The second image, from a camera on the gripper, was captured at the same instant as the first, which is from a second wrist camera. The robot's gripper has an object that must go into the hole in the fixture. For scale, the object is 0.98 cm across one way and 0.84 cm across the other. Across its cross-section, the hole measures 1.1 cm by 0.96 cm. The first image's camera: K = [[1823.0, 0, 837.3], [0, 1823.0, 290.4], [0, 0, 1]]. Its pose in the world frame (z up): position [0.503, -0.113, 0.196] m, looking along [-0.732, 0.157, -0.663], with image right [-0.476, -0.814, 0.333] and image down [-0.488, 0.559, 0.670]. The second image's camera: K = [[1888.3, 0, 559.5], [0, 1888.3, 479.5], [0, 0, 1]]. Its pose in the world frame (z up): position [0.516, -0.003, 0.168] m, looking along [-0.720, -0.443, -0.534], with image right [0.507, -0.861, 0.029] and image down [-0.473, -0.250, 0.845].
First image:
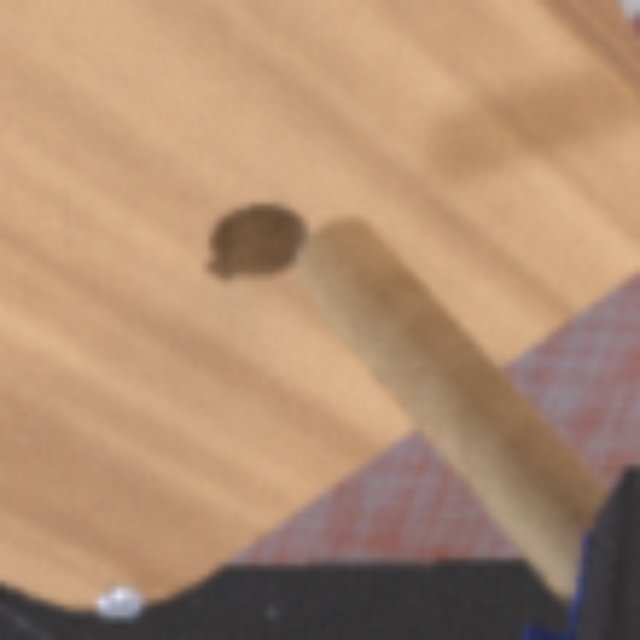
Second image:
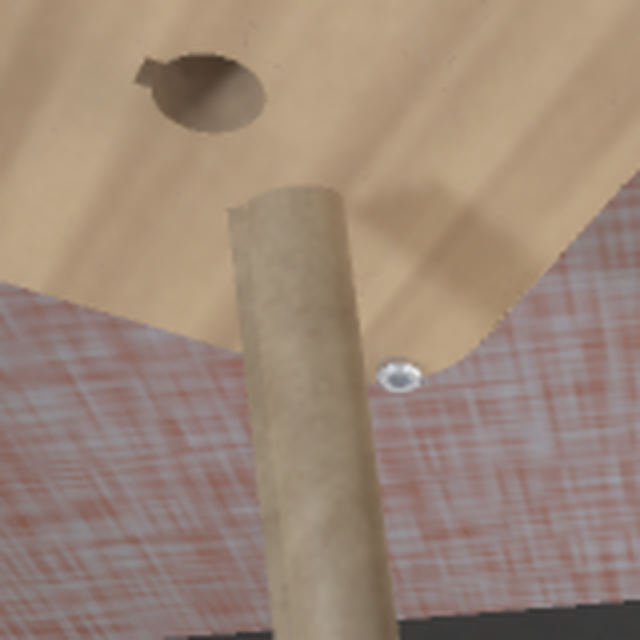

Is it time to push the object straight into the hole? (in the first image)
No. Tilt the object's tail end 21° to the left and 3° toward the viewer, pivoting on its tip. Turn it 31° clockwise, as seen from its tail end. Move the object 6.7 mm to the left and 4.8 mm away from the viewer. Then guide it straight in.
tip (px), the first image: (336, 253)
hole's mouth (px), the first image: (260, 240)
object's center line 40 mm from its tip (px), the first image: (574, 526)
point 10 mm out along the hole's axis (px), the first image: (273, 308)
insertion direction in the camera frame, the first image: [-0.33, -0.67, 0.66]
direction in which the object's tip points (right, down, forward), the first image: [-0.64, -0.59, 0.49]
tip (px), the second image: (294, 204)
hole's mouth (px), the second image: (208, 94)
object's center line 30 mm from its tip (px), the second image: (335, 550)
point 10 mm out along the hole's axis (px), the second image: (200, 183)
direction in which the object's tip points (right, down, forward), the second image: [-0.14, -0.97, 0.21]
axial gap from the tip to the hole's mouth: 9.1 mm
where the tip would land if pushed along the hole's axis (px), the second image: (299, 124)
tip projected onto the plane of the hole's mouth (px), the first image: (322, 192)
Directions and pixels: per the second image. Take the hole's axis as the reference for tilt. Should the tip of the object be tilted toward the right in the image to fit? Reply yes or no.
yes
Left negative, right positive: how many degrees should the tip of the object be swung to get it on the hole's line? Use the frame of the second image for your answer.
10°
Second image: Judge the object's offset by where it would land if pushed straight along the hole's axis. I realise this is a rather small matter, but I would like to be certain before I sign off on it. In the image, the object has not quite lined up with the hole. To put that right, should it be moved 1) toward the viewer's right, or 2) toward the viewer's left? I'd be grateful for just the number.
2
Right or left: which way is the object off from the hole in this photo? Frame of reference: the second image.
It's off to the right.
